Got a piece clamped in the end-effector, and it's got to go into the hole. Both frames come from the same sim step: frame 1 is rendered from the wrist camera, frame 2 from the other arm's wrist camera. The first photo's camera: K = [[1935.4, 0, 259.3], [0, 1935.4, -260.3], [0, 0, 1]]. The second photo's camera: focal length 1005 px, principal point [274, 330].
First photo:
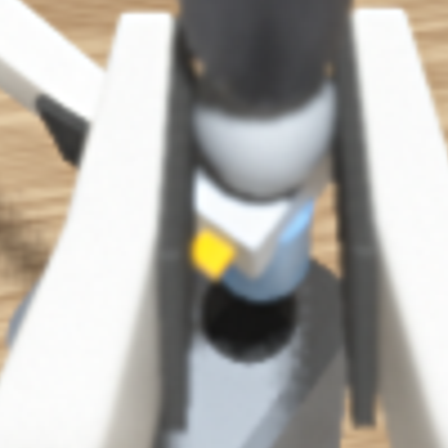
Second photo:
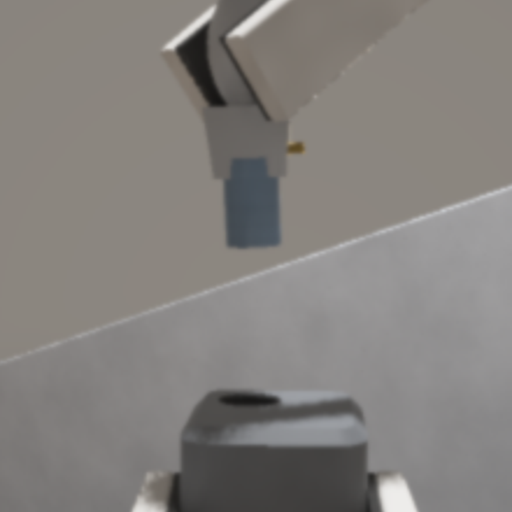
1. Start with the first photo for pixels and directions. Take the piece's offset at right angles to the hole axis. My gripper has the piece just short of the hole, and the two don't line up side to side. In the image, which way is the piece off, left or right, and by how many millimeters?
Right, 1.5 mm

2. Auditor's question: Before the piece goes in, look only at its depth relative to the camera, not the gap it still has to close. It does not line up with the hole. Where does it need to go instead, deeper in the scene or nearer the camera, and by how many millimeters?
Deeper in the scene, 1.7 mm

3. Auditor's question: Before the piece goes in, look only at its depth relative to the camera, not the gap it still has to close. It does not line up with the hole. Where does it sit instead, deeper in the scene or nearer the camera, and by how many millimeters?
Nearer the camera, 1.7 mm

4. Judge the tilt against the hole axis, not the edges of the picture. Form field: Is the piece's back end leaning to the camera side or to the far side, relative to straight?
The back end leans 2.8° to the far side.

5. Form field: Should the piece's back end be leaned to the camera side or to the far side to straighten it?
The back end should be leaned 2.8° to the camera side.
